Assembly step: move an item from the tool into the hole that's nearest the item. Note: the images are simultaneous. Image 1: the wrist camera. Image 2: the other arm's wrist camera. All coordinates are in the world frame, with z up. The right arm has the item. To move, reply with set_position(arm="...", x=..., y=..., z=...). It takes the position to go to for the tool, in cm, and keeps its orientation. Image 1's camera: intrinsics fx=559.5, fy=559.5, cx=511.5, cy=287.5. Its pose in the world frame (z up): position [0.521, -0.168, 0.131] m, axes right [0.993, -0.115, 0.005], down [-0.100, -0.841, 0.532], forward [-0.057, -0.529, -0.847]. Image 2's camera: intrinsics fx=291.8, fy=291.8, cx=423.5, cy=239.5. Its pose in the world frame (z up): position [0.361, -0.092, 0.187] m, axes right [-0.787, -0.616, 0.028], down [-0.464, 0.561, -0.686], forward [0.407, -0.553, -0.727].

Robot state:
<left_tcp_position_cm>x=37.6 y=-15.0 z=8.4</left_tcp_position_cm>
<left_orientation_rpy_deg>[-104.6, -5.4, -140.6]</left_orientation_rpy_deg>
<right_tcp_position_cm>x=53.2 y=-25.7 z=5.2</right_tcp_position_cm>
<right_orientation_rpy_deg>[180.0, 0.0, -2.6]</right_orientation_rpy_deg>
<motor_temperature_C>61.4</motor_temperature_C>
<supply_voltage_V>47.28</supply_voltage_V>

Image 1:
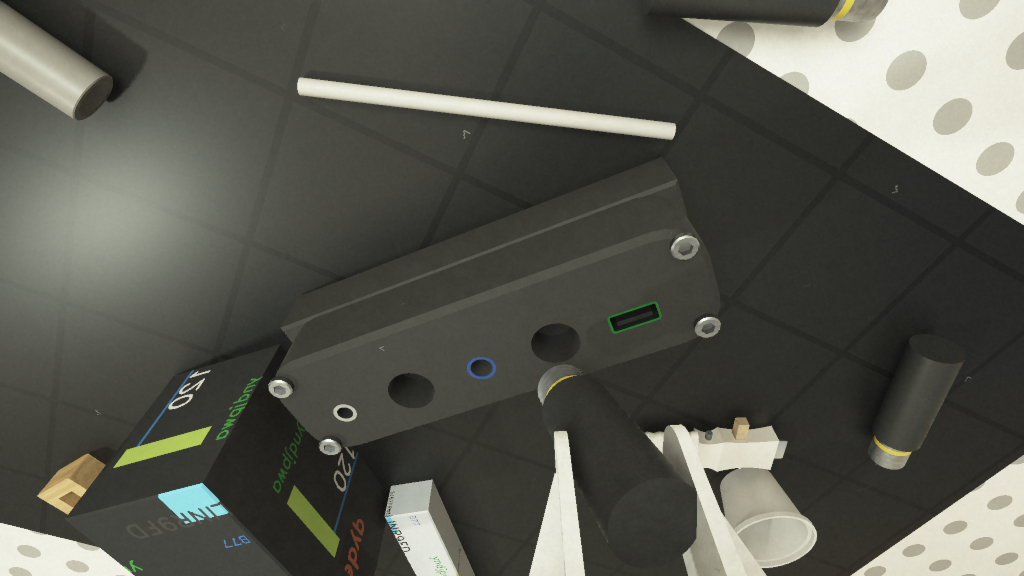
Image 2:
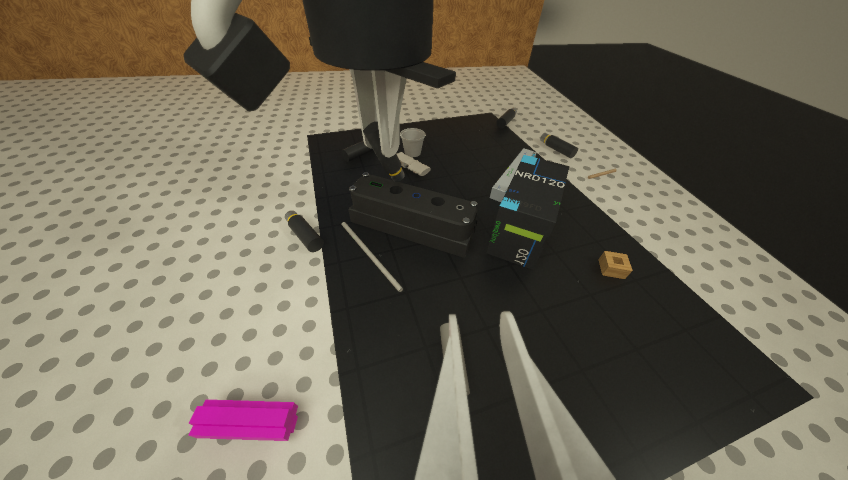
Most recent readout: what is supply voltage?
47.28 V
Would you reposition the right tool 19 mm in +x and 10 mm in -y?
set_position(arm="right", x=55.1, y=-26.7, z=5.2)
